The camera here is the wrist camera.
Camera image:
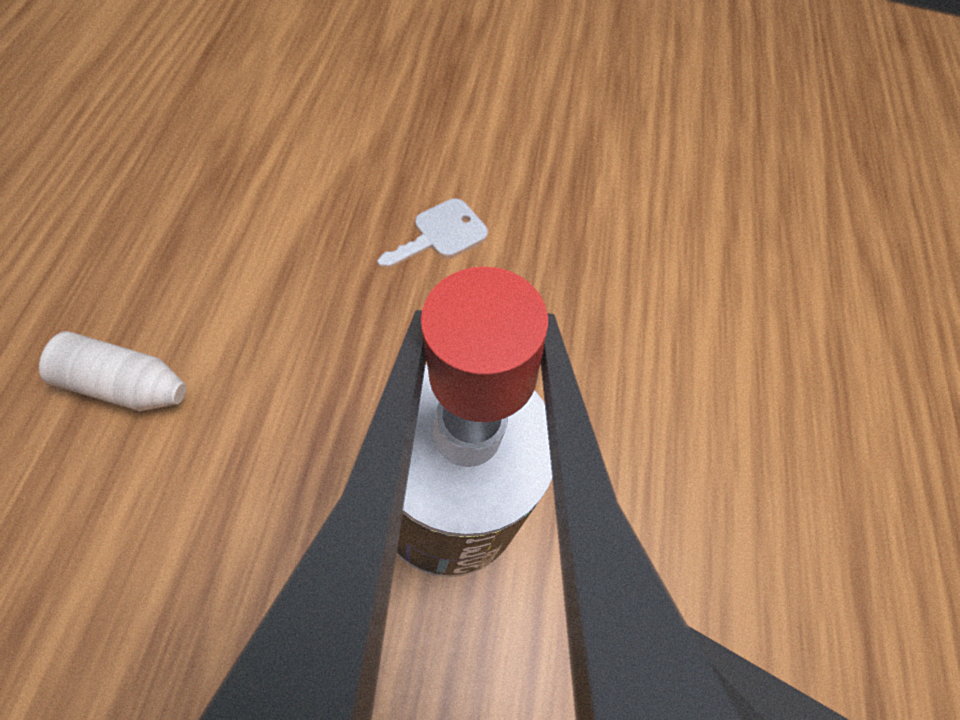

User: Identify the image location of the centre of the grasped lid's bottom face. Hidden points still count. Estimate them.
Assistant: (483, 372)
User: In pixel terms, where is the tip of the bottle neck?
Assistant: (472, 415)
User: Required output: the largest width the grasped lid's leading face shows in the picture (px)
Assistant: 108
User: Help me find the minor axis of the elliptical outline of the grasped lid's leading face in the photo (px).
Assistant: 96
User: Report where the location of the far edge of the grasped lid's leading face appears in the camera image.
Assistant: (494, 327)
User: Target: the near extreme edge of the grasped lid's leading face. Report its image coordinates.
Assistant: (470, 421)
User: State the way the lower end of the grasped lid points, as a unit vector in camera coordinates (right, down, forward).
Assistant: [-0.01, 0.48, 0.88]
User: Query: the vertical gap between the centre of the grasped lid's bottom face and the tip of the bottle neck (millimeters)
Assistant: 21
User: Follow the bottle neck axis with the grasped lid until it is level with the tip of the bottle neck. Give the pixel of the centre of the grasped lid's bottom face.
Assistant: (472, 414)
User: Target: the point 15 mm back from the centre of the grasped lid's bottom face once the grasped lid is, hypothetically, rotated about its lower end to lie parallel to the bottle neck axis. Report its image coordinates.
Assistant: (493, 334)
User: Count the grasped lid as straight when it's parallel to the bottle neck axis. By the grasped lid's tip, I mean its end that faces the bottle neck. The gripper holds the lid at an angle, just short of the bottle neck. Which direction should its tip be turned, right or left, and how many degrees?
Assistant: Left, 6 degrees
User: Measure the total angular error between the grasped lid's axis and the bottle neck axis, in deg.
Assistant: 6
